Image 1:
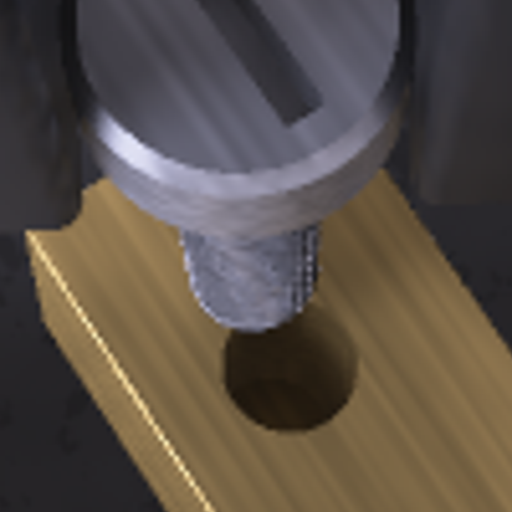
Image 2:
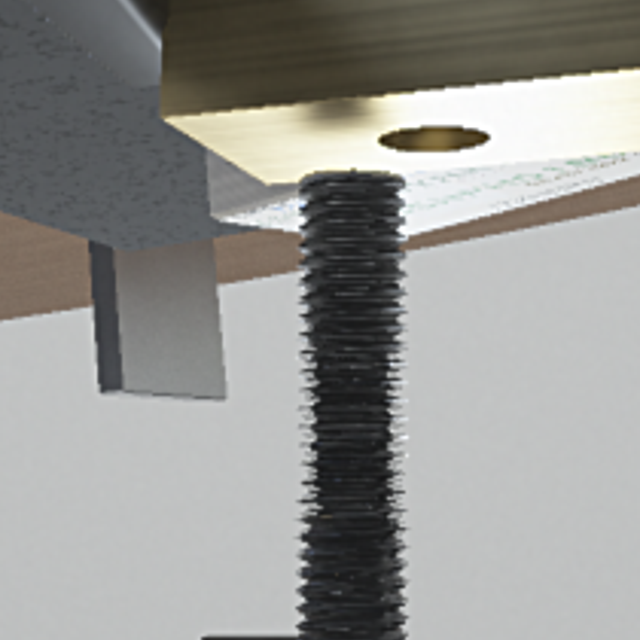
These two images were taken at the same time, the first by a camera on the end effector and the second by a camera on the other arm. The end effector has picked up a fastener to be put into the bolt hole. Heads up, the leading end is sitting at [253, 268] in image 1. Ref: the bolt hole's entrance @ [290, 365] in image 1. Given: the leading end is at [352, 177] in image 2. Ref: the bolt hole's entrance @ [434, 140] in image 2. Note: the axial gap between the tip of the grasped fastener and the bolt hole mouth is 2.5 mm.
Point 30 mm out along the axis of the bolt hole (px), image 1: [323, 246]
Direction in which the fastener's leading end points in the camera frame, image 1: [0.09, 0.31, 0.95]
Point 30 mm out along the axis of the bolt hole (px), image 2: [445, 564]
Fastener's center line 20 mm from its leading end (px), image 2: [352, 458]
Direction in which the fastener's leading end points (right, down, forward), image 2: [0.00, -0.96, 0.29]
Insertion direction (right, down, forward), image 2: [-0.01, -0.94, 0.34]
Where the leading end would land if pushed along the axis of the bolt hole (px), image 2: [352, 143]
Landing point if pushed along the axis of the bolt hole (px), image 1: [251, 277]
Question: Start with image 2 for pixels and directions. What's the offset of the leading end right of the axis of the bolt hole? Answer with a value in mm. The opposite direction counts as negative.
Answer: -5.9
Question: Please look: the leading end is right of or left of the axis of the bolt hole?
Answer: Left
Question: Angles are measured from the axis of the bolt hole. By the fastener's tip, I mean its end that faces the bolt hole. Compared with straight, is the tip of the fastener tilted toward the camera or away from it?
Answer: The tip is tilted 3° toward the camera.
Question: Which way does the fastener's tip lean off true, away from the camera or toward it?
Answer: Toward
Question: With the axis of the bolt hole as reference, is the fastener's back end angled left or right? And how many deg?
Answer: Left, 1°
